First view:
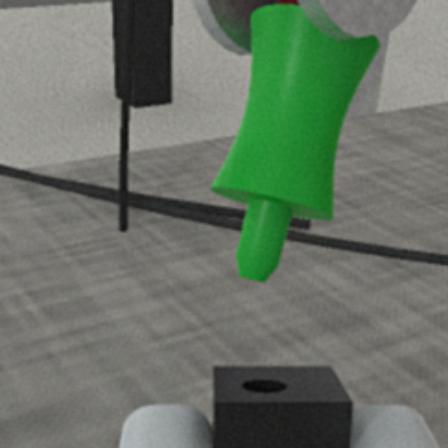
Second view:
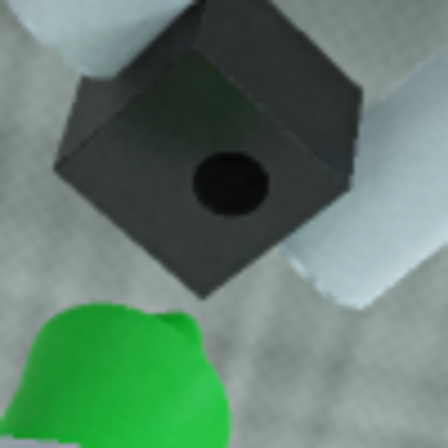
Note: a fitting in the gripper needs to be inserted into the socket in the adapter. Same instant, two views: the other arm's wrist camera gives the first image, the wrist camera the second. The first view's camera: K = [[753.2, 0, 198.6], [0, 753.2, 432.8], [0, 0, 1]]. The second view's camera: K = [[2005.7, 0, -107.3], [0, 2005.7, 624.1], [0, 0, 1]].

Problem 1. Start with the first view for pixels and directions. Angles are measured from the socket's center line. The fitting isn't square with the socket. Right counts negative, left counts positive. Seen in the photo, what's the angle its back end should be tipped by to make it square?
13°
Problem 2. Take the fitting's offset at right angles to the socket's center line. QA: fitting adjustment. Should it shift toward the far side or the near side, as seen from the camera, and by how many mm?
Near side, 5 mm
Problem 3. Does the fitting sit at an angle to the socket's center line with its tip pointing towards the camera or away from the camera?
Towards
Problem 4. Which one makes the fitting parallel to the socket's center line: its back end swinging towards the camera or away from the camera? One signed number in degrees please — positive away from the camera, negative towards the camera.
-10
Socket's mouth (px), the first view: (264, 386)
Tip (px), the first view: (252, 280)
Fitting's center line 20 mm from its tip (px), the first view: (289, 135)
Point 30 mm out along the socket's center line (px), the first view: (271, 163)
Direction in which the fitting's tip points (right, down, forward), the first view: [-0.24, 0.95, 0.20]
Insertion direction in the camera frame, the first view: [0.00, 0.93, 0.36]
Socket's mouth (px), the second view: (230, 184)
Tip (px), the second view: (180, 330)
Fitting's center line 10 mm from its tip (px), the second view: (130, 395)
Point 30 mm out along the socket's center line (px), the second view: (185, 407)
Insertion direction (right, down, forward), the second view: [0.23, -0.71, 0.67]
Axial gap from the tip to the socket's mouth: 14 mm
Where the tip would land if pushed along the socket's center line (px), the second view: (201, 231)
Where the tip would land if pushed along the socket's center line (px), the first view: (249, 375)
